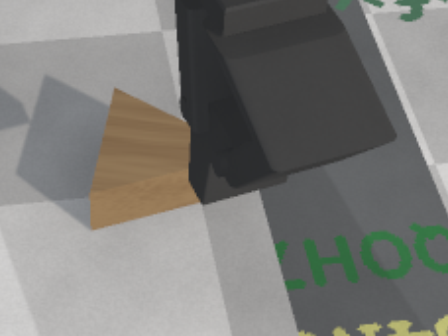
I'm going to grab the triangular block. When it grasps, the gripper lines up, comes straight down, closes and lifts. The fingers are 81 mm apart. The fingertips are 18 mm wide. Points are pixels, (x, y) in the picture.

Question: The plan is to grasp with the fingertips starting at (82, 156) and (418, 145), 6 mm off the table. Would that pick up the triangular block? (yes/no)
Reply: yes
